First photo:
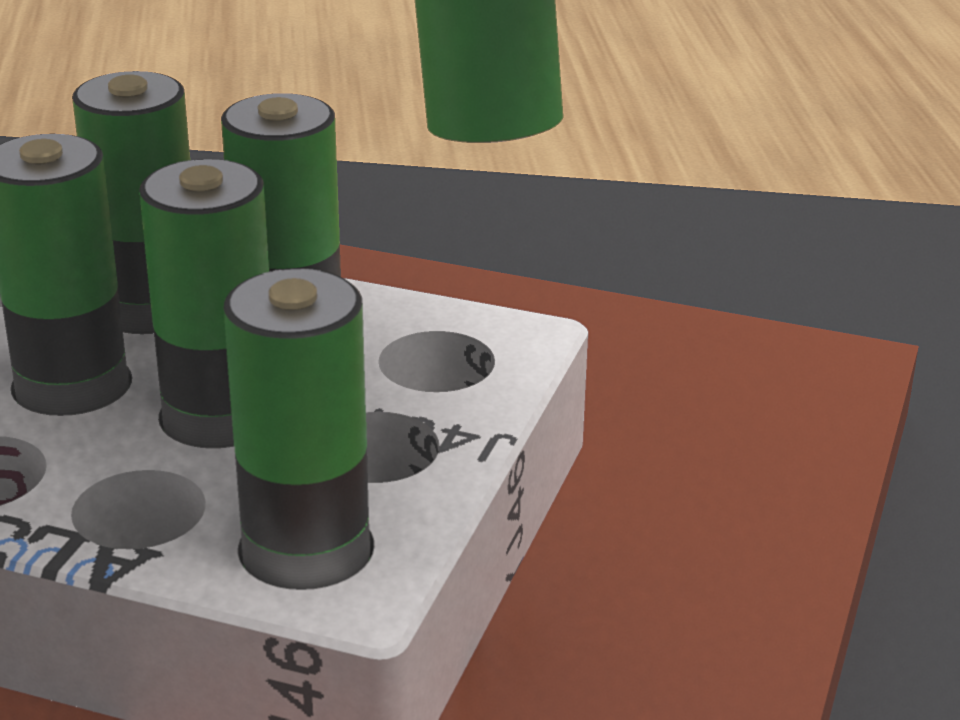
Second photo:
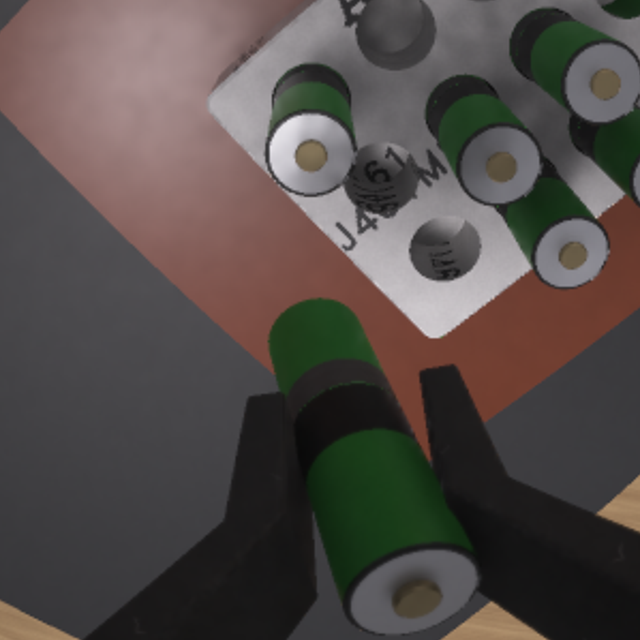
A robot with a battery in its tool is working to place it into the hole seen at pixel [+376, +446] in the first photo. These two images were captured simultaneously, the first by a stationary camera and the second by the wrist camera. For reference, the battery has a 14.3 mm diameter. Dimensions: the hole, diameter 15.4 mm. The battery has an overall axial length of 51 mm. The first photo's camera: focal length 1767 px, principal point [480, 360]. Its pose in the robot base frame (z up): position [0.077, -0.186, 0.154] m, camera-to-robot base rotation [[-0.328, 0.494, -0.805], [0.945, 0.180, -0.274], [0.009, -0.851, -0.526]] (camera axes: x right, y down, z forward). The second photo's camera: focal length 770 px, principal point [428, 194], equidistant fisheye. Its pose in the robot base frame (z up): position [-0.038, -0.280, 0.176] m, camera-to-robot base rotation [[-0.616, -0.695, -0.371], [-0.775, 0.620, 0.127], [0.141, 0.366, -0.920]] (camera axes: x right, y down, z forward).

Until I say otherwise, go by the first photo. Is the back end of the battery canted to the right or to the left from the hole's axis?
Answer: Left
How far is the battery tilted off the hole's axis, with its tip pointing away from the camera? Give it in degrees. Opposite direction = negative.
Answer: -8.5
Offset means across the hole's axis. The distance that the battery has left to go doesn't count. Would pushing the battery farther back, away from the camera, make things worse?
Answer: No
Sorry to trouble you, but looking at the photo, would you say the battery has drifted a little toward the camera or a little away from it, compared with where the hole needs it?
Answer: toward
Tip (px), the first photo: [495, 124]
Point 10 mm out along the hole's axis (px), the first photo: [374, 377]
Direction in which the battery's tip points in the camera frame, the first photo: [0.09, 0.91, 0.40]
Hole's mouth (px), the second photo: [381, 178]
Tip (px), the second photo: [315, 338]
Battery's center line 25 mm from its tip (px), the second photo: [353, 442]
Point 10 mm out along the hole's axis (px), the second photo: [385, 197]
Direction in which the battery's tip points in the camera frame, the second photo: [-0.31, -0.35, 0.88]
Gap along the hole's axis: 46.3 mm
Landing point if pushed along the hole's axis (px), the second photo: [312, 216]
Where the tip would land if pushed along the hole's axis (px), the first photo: [490, 485]
